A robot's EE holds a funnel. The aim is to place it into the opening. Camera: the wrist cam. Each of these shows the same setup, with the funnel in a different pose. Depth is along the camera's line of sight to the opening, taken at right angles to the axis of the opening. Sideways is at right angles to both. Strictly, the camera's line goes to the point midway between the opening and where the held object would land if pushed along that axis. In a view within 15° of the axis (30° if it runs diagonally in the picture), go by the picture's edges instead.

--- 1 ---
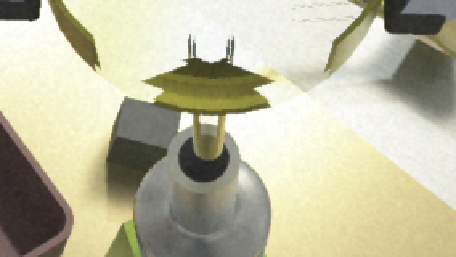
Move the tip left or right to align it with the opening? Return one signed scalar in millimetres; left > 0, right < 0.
1
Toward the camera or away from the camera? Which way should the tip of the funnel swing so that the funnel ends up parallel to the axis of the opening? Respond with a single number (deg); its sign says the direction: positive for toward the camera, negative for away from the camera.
0
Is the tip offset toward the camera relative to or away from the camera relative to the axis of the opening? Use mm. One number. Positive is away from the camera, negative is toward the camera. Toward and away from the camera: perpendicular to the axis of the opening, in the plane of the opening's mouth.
-1
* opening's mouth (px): (203, 158)
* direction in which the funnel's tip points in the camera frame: [-0.01, 0.22, 0.98]
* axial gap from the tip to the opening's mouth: 11 mm

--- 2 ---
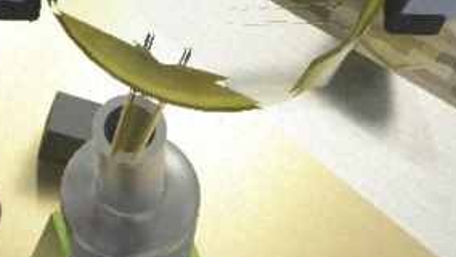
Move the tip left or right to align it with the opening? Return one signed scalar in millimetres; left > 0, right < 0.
-1
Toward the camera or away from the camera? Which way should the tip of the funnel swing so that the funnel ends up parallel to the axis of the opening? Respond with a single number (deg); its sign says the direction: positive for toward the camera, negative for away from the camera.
1
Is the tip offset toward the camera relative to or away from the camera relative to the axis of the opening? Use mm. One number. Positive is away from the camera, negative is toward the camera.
-9
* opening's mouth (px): (129, 128)
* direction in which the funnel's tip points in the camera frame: [-0.22, 0.24, 0.94]
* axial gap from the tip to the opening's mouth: 8 mm

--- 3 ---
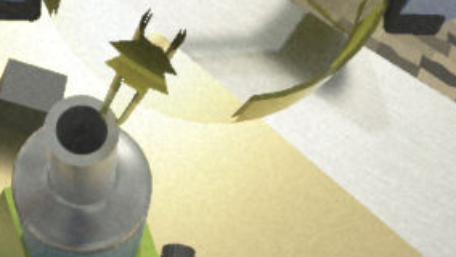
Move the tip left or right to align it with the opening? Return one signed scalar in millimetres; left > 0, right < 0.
7
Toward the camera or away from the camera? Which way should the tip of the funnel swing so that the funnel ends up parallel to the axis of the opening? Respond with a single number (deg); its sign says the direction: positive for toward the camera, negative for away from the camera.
3
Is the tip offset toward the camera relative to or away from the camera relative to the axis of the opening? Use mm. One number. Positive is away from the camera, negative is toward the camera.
1
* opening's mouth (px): (81, 130)
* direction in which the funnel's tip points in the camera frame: [-0.25, 0.12, 0.96]
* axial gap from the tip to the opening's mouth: 11 mm

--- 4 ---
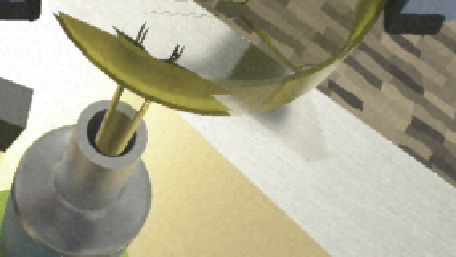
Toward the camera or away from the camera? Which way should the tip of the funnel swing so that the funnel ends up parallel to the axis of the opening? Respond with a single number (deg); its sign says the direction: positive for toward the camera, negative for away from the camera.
0
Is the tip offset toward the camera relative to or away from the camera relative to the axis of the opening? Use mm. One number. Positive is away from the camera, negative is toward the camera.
-7
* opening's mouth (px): (111, 133)
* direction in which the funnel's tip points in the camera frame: [-0.26, 0.21, 0.94]
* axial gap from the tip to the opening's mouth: 13 mm

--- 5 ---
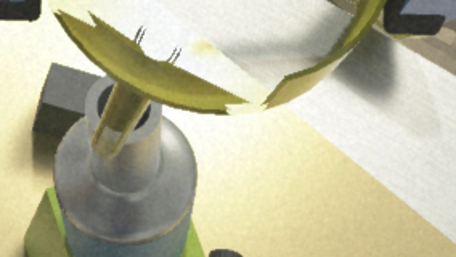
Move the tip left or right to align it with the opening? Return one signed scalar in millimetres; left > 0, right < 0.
-4
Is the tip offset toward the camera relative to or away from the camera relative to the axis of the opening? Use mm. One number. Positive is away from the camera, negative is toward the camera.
-8
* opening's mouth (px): (123, 107)
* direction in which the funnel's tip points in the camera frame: [-0.27, 0.22, 0.94]
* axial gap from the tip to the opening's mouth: 1 mm

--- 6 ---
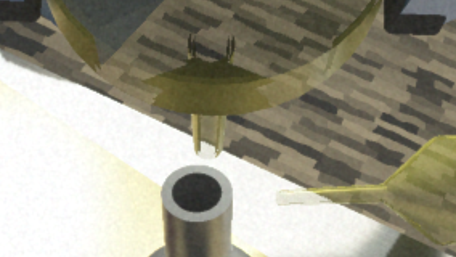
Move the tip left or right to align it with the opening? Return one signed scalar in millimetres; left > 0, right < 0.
3
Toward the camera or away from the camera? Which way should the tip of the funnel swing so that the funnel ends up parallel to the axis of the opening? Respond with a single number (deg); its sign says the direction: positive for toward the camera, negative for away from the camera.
21
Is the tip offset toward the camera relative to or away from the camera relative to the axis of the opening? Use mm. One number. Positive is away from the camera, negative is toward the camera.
-2
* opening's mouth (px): (196, 192)
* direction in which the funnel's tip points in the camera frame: [-0.01, 0.22, 0.98]
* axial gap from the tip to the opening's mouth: 18 mm

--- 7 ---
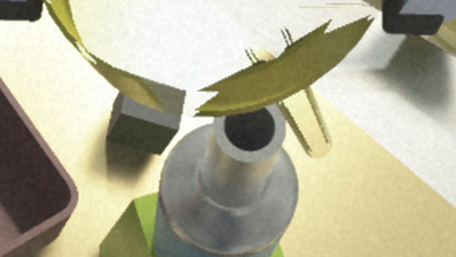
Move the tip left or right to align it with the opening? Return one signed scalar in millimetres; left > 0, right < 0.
14
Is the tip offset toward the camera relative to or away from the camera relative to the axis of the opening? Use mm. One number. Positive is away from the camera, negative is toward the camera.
-2
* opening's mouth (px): (249, 126)
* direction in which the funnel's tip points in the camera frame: [0.27, 0.22, 0.94]
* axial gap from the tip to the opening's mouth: 11 mm
